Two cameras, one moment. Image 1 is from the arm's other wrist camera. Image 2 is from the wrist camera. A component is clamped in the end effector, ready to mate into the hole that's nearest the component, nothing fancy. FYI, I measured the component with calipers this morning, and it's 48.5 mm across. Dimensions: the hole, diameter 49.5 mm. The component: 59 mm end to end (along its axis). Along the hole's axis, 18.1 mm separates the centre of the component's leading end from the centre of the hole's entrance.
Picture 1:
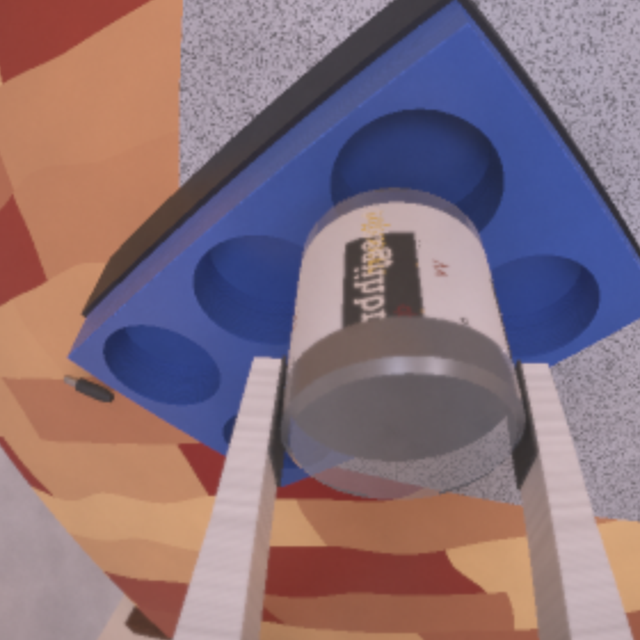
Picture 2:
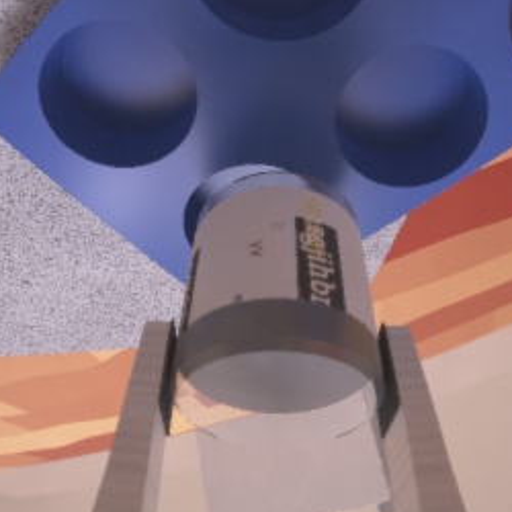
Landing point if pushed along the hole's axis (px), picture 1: (392,222)

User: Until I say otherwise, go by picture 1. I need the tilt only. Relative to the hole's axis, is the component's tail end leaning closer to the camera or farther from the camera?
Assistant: Closer
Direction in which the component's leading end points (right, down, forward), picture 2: [0.05, -0.65, 0.76]
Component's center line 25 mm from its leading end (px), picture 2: (277,296)

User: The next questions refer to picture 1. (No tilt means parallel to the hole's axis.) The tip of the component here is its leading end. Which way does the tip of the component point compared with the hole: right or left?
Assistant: Left
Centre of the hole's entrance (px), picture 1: (417,188)
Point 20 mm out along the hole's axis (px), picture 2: (254,266)
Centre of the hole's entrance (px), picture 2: (255,226)
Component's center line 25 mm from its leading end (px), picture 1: (397,327)

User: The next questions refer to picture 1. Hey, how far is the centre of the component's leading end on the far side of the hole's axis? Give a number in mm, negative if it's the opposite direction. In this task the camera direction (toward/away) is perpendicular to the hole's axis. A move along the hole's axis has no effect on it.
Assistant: 11

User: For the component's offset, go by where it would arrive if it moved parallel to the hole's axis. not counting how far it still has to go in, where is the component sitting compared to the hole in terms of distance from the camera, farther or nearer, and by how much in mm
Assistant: farther, 11 mm
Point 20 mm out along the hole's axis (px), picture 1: (421,231)
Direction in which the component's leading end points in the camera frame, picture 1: [0.00, -0.60, 0.80]
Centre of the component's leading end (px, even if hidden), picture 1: (393,261)
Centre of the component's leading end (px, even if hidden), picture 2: (277,233)

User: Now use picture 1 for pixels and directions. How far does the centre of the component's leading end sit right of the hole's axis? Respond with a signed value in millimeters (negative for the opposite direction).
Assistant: -8
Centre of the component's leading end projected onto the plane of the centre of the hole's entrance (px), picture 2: (276,198)
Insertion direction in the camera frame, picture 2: [0.02, -0.63, 0.78]

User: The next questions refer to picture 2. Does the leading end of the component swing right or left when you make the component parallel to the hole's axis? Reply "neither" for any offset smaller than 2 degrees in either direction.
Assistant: neither
